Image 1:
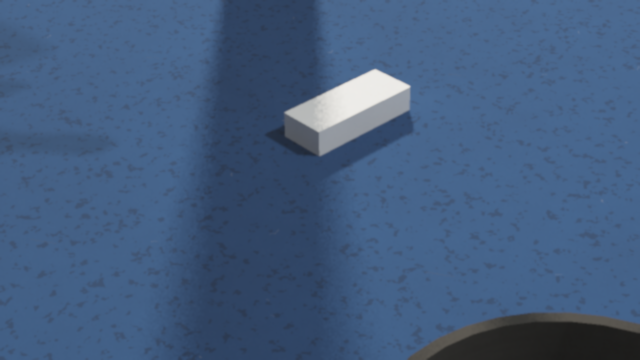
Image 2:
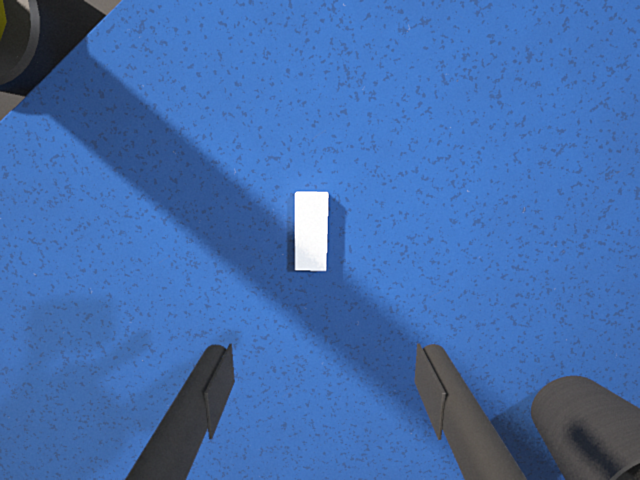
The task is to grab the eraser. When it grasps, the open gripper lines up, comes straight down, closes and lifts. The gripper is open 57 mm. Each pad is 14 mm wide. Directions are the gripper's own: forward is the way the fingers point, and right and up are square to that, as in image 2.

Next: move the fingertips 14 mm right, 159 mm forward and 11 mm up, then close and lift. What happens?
A finger hits the eraser on the way in.
